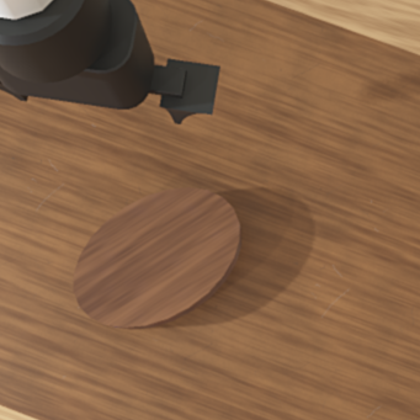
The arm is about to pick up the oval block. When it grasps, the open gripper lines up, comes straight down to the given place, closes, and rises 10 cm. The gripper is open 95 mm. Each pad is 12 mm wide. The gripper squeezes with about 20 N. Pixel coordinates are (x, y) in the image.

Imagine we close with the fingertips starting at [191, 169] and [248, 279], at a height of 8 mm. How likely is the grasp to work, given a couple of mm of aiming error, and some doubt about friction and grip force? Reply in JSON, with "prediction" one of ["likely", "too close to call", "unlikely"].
{"prediction": "too close to call"}
